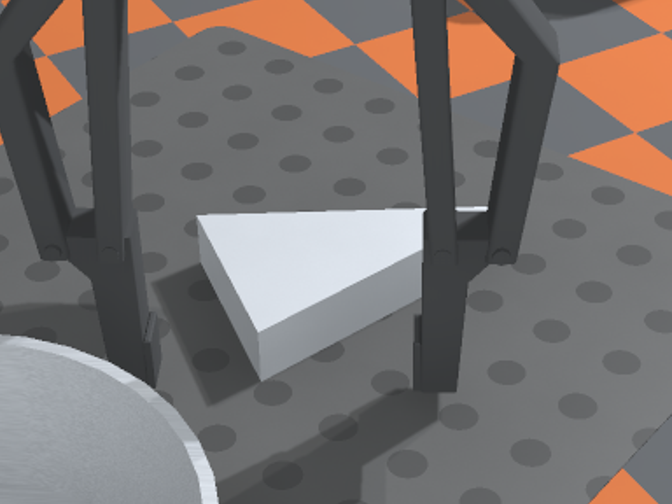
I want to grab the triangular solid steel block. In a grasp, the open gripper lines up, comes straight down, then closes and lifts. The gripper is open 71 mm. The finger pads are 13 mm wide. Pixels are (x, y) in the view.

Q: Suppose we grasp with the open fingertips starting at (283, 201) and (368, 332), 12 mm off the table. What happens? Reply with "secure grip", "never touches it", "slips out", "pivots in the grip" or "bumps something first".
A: secure grip
